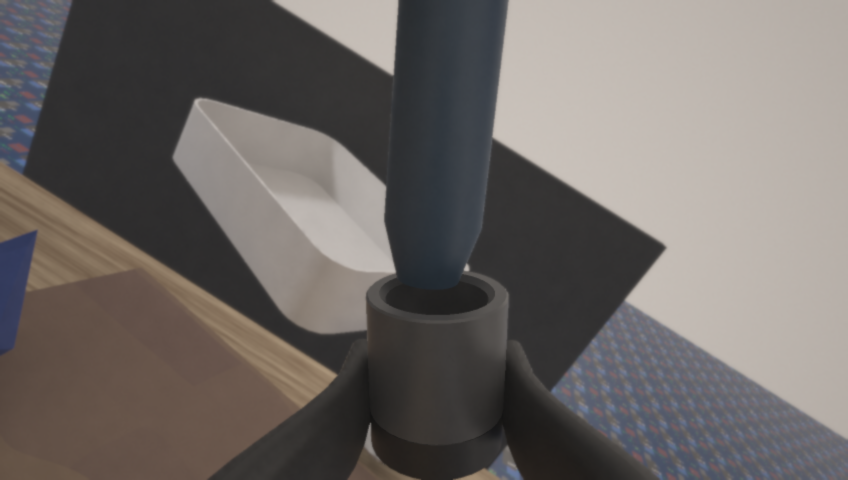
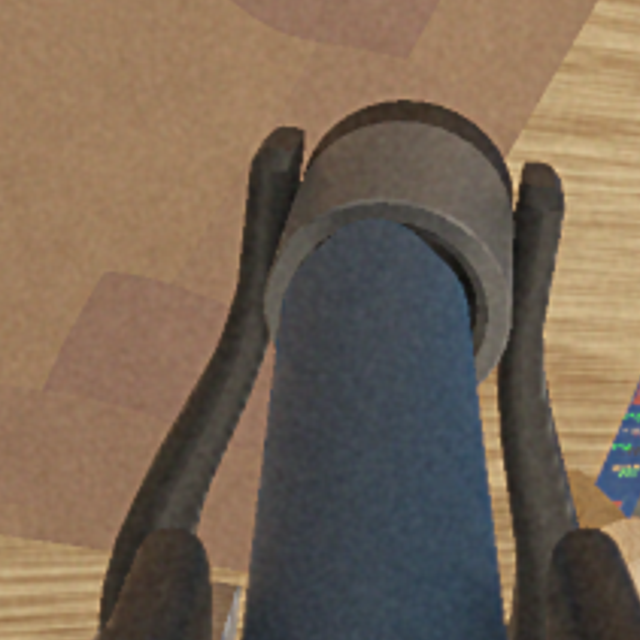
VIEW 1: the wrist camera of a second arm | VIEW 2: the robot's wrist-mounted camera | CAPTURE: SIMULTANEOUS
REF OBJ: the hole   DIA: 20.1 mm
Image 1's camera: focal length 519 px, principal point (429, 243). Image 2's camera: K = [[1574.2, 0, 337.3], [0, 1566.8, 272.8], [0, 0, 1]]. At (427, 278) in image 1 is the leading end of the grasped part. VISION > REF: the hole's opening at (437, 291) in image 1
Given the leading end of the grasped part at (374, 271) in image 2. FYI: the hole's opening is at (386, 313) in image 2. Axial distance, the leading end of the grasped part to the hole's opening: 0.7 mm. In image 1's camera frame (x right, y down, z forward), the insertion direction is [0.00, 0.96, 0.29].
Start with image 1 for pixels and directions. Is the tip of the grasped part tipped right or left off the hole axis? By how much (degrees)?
Left, 5.0°
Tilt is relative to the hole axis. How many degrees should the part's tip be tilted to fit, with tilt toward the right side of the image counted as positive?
5.0°
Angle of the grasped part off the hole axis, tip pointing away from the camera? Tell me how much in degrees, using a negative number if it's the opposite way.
-0.6
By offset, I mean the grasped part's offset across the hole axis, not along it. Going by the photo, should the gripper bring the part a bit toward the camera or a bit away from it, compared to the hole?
A bit toward the camera, 5.3 mm.
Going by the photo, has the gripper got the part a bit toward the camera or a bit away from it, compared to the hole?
A bit away from the camera, 5.3 mm.
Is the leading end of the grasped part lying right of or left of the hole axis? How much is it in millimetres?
Left, 1.9 mm
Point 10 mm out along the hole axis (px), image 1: (437, 241)
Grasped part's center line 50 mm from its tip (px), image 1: (452, 13)
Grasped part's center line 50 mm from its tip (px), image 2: (374, 535)
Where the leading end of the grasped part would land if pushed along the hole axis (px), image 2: (375, 269)
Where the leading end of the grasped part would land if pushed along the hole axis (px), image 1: (427, 281)
